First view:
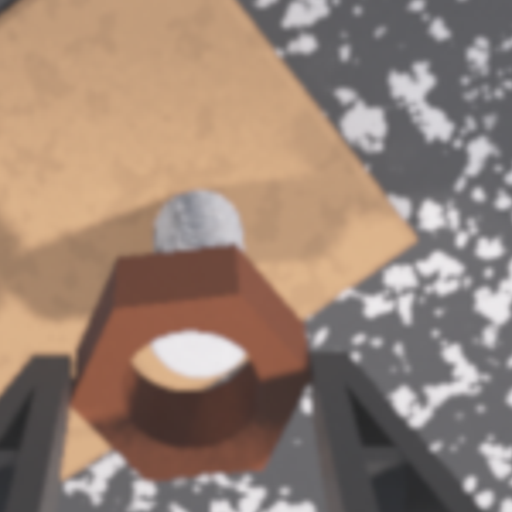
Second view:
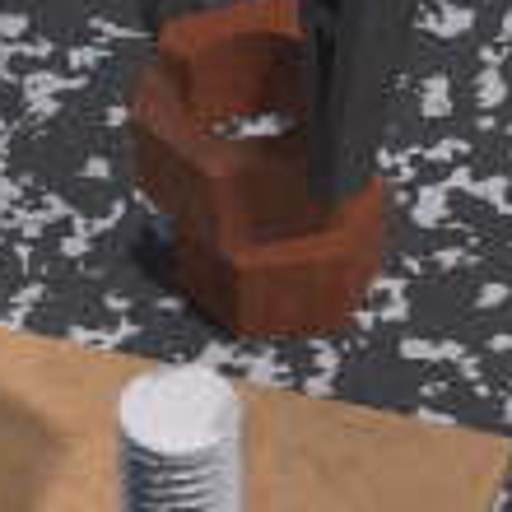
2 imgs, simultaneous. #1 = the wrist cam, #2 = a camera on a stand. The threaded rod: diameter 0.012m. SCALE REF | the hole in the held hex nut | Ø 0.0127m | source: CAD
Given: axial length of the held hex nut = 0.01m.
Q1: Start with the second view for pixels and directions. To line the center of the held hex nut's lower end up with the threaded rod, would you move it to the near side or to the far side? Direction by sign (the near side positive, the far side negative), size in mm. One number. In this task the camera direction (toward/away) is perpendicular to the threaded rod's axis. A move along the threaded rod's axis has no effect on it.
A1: 6.8
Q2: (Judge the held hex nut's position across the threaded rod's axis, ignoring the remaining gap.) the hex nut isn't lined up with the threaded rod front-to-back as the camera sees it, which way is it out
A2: back, away from the camera
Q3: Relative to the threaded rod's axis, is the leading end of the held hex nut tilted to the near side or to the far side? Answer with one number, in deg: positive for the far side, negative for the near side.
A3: 4
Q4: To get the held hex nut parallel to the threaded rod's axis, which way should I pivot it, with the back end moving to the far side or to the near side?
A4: far side
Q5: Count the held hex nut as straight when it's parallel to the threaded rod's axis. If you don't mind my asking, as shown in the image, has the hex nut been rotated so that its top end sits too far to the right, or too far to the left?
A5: Its top end sits 5° too far to the left.
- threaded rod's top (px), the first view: [200, 333]
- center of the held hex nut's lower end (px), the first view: [189, 335]
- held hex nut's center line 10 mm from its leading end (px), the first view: [190, 391]
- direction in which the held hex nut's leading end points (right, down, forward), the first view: [-0.02, -0.29, 0.96]
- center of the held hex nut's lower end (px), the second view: [260, 166]
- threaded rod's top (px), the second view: [178, 406]
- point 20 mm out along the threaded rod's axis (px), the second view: [176, 242]
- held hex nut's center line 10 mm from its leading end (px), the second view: [251, 85]
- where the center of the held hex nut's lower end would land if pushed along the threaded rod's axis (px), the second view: [259, 352]
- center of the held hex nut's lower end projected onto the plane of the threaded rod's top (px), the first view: [188, 250]
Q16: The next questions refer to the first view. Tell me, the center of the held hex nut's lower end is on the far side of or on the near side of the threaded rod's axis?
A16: near side
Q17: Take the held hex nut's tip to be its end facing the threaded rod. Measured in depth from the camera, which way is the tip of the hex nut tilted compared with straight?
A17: Toward the camera
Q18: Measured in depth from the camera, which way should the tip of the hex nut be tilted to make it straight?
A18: Away from the camera
